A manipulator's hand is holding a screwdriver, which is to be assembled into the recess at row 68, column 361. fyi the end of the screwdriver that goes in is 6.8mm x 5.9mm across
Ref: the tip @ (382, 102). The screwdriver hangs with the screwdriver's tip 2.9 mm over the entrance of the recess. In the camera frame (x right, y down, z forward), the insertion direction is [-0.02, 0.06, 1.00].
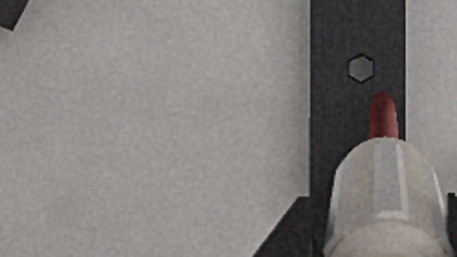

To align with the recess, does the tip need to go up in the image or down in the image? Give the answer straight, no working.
Up

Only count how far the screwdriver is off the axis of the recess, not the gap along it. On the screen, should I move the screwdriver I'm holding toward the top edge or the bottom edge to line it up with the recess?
top

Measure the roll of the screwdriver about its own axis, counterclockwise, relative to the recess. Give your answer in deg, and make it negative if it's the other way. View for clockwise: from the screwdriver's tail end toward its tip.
-11

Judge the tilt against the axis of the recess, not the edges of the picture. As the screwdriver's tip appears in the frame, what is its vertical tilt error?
Tip tilted up
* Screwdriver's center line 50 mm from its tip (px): (383, 147)
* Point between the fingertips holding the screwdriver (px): (386, 234)
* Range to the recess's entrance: 24.9 cm
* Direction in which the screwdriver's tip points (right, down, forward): [-0.02, -0.16, 0.99]
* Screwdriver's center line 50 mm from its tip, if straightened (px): (384, 94)
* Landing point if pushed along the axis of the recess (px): (382, 103)
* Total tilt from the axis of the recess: 13 degrees
